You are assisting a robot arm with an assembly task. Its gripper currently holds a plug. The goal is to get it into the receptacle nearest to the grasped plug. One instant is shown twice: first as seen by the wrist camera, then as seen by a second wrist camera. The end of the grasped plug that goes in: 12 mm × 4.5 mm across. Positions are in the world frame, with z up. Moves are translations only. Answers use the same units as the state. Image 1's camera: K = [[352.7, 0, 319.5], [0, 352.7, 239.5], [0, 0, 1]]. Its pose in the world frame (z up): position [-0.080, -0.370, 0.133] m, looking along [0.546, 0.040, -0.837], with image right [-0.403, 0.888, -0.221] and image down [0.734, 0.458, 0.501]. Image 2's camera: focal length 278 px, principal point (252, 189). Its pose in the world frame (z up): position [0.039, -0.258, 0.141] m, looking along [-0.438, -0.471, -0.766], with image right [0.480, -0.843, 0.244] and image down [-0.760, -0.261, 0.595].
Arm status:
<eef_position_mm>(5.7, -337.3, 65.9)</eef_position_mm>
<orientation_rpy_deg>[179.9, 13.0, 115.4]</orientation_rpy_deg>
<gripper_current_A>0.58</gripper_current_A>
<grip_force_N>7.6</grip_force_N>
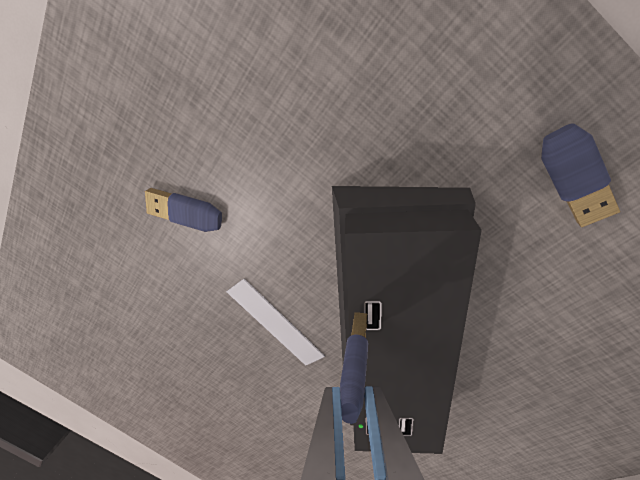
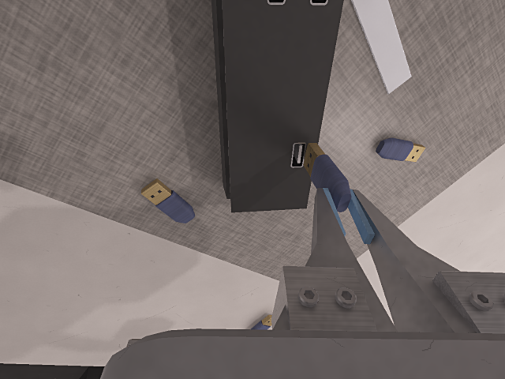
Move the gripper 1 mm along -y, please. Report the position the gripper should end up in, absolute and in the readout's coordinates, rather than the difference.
(5.7, -338.3, 65.9)
